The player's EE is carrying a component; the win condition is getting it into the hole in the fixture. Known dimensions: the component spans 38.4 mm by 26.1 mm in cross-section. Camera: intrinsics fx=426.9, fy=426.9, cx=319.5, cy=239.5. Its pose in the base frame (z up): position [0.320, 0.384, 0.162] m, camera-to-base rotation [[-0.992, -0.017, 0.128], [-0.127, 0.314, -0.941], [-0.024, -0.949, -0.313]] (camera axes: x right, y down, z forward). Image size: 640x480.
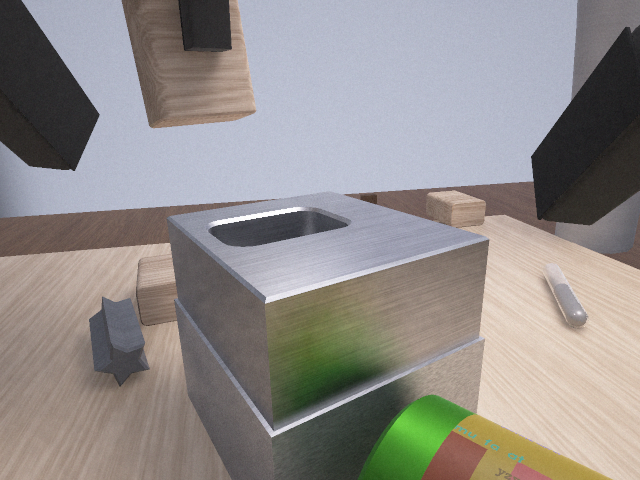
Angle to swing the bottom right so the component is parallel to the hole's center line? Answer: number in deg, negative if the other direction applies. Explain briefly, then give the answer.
Bottom at (203, 120)
20 mm back along its center line: (193, 68)
If it were straight, that would be at (197, 67)
The difference has a component of 5.2 px left
At about 2.65 px/mm, that's 5.2 / 2.65 = 2.0 mm
Its tail end leans asin(2.0 / 20) = 6° that way, so its bottom points right
So: -6
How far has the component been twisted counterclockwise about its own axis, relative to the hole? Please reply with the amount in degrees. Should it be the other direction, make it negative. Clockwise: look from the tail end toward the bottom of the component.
1
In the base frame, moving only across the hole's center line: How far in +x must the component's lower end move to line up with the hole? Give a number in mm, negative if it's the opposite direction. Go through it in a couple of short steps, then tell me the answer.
Move right ≈ 24.6 mm, along [-0.95, -0.31, 0.00]
Move away from the camera ≈ -35.4 mm, along [0.31, -0.95, 0.00]
x: 24.6 × -0.95 + -35.4 × 0.31 = -34.3 mm
So: -34.3
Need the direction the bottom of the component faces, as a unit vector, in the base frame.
[-0.13, 0.10, -0.99]
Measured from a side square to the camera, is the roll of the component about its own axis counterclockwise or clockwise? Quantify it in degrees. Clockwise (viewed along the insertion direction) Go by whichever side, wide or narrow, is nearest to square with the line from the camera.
Counterclockwise, 19°
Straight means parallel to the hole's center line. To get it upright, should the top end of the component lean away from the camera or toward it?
toward
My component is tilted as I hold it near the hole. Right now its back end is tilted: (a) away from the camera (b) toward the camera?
a
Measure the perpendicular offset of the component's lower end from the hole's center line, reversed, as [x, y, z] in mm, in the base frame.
[-34.5, 25.9, 0.0]
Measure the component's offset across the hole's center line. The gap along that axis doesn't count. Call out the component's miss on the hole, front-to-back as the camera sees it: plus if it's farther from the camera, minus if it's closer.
+35.4 mm
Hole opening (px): (278, 223)
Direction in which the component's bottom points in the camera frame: [0.15, 0.97, 0.20]
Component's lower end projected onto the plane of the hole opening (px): (212, 206)
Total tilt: 10°
